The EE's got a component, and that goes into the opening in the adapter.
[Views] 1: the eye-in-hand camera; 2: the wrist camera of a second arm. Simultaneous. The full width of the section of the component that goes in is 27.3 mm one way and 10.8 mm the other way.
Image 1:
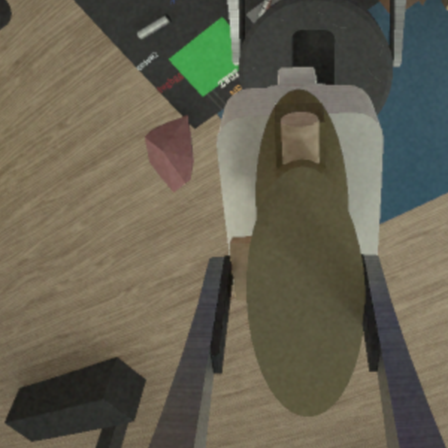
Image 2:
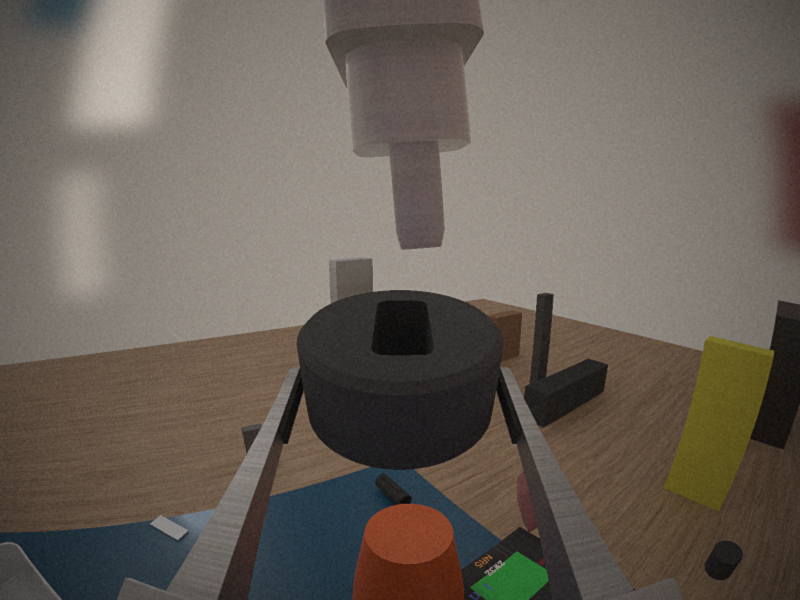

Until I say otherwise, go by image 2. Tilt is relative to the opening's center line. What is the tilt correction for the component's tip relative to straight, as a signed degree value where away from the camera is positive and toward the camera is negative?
+6°
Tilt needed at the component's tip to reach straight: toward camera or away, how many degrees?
Away, 6°
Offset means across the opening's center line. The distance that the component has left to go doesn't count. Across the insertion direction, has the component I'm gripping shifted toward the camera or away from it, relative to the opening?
It has shifted away from the camera.
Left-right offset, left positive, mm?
-4 mm
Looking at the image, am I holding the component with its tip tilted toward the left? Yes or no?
No
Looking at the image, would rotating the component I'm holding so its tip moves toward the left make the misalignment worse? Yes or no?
No
